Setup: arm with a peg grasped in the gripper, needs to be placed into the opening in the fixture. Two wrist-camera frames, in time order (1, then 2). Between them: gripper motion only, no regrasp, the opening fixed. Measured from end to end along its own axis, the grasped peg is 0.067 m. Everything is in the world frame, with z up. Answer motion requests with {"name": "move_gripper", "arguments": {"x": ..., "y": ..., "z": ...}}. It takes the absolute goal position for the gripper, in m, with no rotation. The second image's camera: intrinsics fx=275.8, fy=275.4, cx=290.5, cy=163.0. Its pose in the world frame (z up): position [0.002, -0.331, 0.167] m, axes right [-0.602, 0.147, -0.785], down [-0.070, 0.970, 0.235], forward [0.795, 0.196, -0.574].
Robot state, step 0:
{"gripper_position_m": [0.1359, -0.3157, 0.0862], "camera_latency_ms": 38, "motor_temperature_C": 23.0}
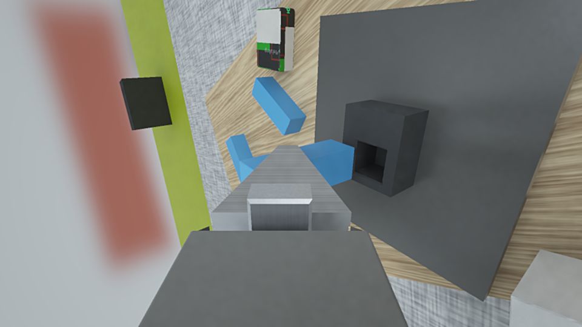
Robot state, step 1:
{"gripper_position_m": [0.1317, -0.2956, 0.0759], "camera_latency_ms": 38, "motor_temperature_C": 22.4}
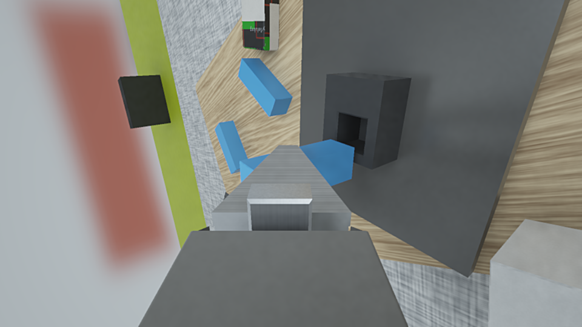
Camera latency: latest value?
38 ms
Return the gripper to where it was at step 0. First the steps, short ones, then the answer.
Now at [0.1317, -0.2956, 0.0759]
Move by [0.0042, -0.0201, 0.0103]
x: 0.1317 + 0.0042 = 0.1359
y: -0.2956 - 0.0201 = -0.3157
z: 0.0759 + 0.0103 = 0.0862
Answer: {"name": "move_gripper", "arguments": {"x": 0.1359, "y": -0.3157, "z": 0.0862}}
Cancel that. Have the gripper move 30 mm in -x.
{"name": "move_gripper", "arguments": {"x": 0.1017, "y": -0.2956, "z": 0.0759}}
